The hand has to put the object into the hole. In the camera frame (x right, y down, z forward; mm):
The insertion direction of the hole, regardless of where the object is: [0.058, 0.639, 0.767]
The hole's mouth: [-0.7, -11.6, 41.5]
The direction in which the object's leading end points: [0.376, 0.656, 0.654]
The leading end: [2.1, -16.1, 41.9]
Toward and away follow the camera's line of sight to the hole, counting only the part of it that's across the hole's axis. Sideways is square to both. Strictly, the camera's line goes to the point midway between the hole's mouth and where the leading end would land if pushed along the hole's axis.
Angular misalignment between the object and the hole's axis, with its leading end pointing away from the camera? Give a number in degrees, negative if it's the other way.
-5
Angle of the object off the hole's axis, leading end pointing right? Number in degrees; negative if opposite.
19
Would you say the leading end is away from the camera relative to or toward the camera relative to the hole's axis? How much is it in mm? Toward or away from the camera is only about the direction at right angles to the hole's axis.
4 mm away
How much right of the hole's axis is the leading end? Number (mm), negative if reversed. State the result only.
3
